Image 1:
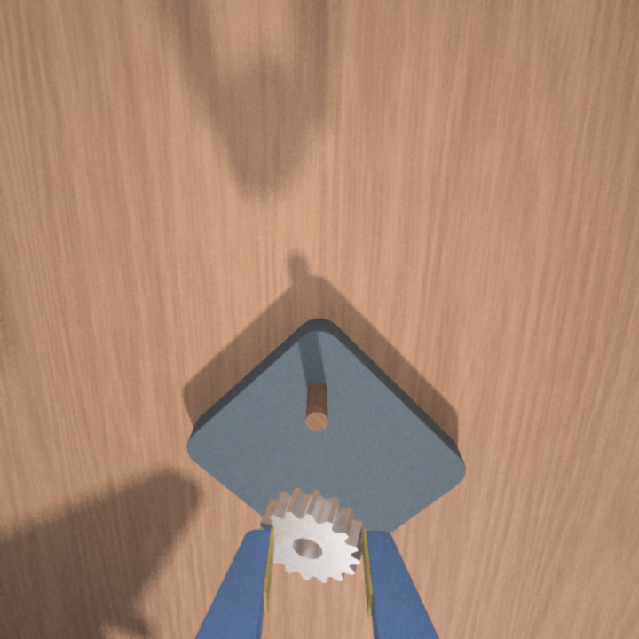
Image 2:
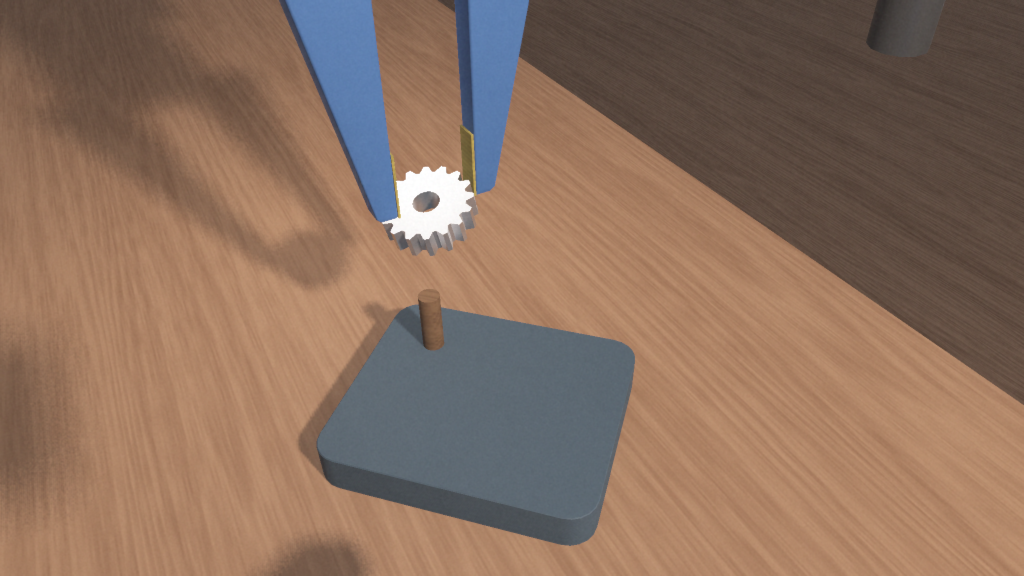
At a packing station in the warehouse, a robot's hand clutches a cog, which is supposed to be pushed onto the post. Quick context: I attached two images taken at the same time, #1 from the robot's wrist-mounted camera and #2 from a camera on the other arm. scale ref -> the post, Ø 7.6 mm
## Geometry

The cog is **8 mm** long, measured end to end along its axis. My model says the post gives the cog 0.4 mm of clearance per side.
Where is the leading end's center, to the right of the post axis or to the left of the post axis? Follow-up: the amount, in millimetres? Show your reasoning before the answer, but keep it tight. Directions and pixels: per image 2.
Leading end at (432, 218), post at (428, 295)
Gap along the axis ≈ 37.0 mm
Pushed straight on, it lands at (440, 312)
Its miss has a component of 10.4 px to the right
Scale that way ≈ 2.98 px/mm
Offset = 10.4 / 2.98 = 3.5 mm
So: Right, 3.5 mm
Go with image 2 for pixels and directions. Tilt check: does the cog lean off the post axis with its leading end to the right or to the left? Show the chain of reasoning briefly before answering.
Leading end at (432, 218)
10 mm back along its center line: (424, 196)
If it were straight, that would be at (429, 190)
The difference has a component of 5.7 px to the left
At about 3.43 px/mm, that's 5.7 / 3.43 = 1.7 mm
Its rear end leans asin(1.7 / 10) = 10° that way, so its leading end points to the right
So: Right
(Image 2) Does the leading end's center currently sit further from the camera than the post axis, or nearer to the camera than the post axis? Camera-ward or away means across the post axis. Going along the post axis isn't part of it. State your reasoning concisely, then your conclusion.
Image 2: leading end at (432, 218), post at (428, 295)
Image 1: leading end at (315, 524), post at (316, 421)
Let g be the gap along the axis, d the offset away from image 2's camera, and s the offset to the right in image 2
s ≈ 3.5 mm
In image 2 it looks 23.0 mm out along the axis: 0.78 g + 0.62 d - 0.01 s = 23.0
In image 1 it looks 28.1 mm out along the axis: 0.53 g - 0.8 d + 0.29 s = 28.1
Solving: g = 37.0 mm, d = -9.4 mm
So: Nearer
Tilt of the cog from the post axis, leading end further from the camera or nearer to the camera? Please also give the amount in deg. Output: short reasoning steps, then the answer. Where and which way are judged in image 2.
Leading end at (432, 218)
10 mm back along its center line: (424, 196)
If it were straight, that would be at (429, 190)
The difference has a component of 4.6 px nearer to the camera
At about 1.78 px/mm, that's 4.6 / 1.78 = 2.6 mm
Its rear end leans asin(2.6 / 10) = 15° that way, so its leading end points further from the camera
So: Further, 15°
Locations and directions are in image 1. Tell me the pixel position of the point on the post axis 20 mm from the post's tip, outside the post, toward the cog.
(316, 457)
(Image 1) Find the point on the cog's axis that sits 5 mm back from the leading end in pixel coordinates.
(310, 539)
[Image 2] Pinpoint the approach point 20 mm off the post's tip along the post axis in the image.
(423, 247)
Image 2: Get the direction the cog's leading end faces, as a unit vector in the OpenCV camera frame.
[0.14, 0.56, 0.82]
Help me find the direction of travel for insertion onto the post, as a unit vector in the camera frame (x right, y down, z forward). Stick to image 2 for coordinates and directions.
[0.01, 0.78, 0.63]
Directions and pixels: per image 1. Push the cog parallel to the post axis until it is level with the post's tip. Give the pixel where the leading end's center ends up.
(316, 446)
